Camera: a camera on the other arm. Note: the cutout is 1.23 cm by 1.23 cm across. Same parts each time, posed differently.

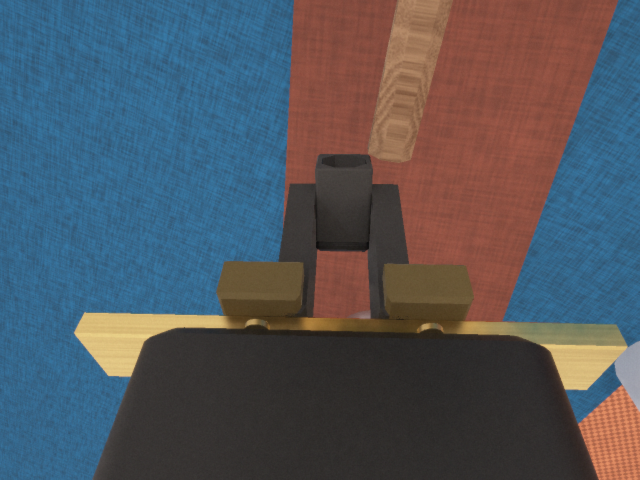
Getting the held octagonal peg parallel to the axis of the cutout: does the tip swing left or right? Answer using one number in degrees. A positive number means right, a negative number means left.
8.5

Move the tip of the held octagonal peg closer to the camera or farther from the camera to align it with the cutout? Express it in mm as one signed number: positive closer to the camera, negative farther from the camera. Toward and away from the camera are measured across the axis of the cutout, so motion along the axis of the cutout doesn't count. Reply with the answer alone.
4.4

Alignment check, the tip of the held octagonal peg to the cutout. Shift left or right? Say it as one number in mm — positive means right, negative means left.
-12.5

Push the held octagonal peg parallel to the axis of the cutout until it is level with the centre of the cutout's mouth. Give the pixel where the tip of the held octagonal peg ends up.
[388, 157]

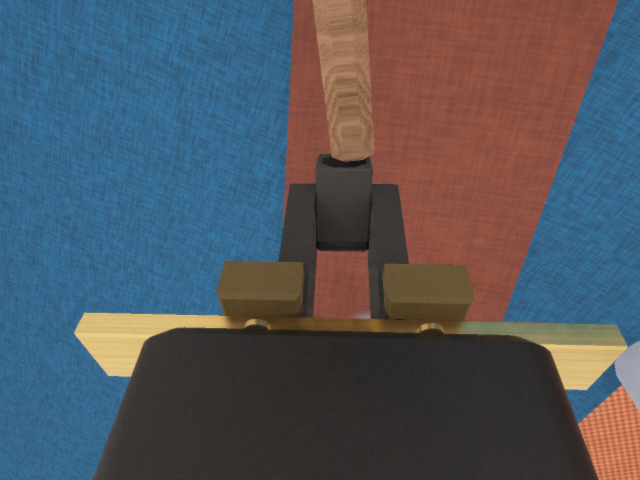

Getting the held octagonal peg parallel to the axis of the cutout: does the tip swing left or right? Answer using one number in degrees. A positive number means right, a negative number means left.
-6.2

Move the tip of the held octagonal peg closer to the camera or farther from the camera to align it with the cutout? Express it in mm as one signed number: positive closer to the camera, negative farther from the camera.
4.7

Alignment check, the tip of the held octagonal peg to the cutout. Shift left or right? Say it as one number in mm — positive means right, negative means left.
-2.5

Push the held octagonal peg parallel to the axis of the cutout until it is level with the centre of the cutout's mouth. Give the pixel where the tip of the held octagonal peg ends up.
[352, 156]

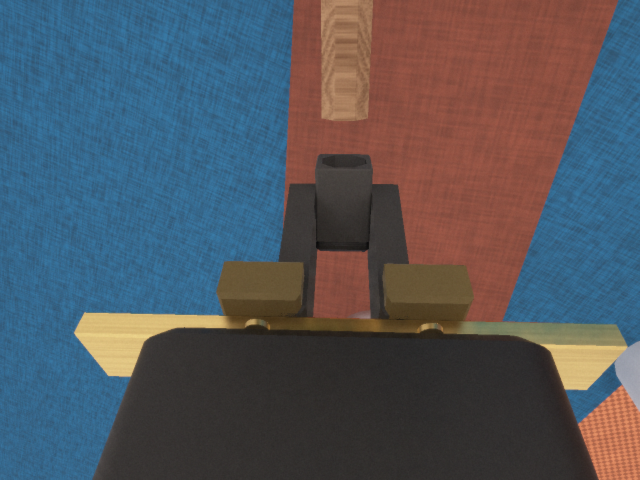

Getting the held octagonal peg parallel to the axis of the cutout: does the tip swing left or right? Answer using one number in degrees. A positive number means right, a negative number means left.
0.0

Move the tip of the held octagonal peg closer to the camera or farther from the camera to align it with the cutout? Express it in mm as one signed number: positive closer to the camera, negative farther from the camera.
0.0

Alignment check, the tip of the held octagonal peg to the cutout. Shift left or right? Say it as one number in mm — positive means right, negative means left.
0.0

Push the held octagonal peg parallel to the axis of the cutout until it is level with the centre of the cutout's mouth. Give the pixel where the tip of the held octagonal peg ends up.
[343, 161]

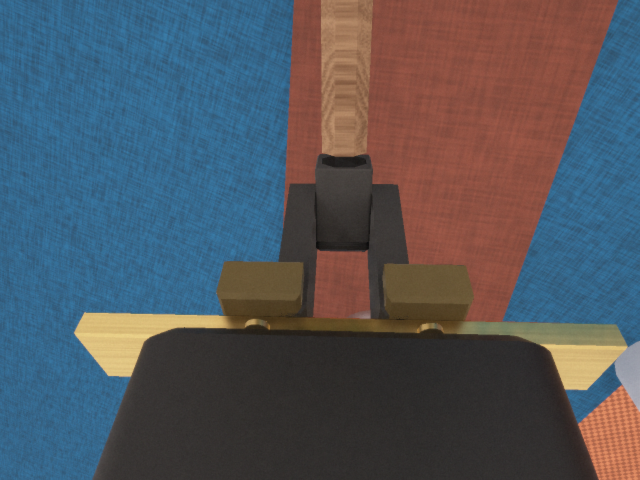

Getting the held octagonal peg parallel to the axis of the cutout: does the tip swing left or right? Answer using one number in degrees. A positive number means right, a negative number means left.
0.0

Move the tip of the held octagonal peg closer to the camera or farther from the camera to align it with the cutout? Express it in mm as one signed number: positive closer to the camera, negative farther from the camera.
0.0

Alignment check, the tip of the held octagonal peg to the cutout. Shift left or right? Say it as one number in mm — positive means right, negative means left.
0.0

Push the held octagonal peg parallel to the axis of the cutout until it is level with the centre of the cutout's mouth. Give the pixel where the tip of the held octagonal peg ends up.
[343, 161]

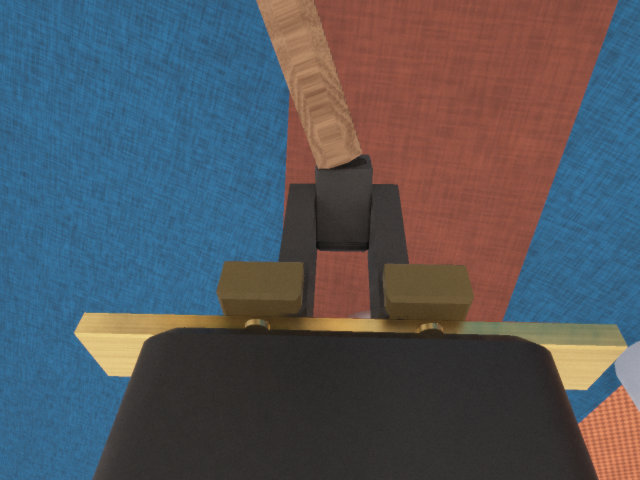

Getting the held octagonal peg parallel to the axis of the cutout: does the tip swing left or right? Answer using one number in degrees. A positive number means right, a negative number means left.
-19.4

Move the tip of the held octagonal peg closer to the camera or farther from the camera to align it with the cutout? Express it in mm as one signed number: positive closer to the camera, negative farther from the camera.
-5.7

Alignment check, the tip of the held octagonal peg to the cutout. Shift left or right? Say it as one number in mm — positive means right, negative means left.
1.0

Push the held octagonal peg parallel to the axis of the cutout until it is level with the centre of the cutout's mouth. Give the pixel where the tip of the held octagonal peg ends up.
[339, 166]
